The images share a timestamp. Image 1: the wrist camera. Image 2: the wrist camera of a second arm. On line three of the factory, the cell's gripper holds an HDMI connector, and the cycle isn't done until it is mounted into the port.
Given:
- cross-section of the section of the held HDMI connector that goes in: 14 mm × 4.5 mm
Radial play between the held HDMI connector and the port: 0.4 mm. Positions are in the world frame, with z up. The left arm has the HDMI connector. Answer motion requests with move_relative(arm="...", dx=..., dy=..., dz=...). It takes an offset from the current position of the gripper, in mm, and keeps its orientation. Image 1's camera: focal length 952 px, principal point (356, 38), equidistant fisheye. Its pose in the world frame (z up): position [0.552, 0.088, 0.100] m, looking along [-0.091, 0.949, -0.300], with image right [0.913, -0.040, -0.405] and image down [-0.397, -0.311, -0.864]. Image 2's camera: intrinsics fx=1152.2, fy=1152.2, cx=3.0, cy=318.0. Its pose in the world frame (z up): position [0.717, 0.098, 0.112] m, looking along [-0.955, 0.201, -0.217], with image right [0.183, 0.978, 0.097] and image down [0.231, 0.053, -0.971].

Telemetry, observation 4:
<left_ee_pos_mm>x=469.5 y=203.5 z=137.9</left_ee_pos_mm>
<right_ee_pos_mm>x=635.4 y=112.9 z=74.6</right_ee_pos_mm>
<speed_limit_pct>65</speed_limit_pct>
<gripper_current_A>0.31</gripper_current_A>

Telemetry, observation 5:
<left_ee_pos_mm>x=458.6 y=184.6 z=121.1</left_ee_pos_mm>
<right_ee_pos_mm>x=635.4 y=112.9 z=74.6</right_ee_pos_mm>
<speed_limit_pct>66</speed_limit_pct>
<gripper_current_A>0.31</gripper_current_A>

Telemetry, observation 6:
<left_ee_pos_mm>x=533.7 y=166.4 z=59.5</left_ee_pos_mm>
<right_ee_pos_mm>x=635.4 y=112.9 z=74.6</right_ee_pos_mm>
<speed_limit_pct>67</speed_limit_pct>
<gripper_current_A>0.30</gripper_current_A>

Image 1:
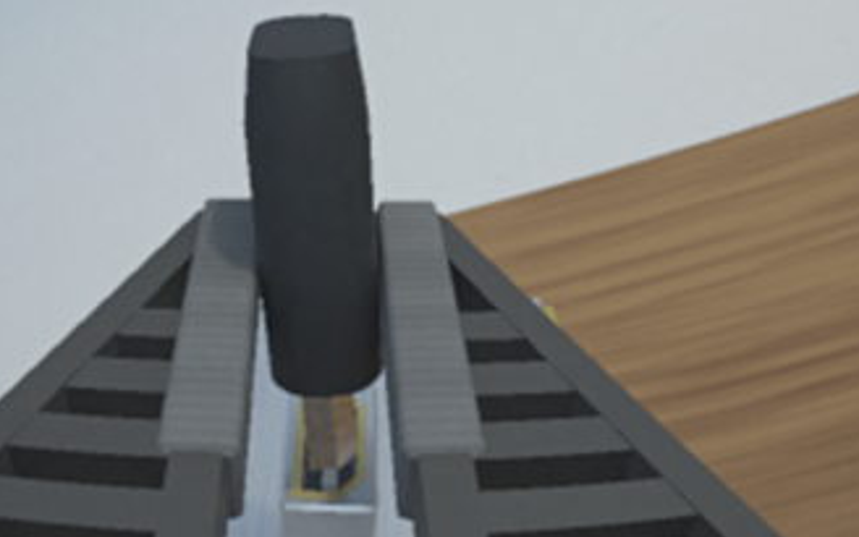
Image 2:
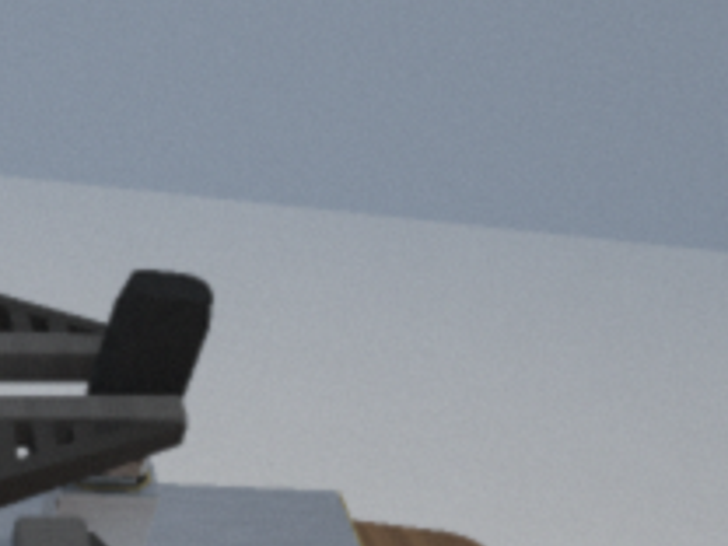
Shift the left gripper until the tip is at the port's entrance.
move_relative(arm="left", dx=-1.1, dy=0.1, dz=-1.9)

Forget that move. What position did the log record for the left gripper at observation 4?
x=469.5 y=203.5 z=137.9

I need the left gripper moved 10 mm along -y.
move_relative(arm="left", dx=0.0, dy=-10.0, dz=0.0)

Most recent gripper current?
0.30 A
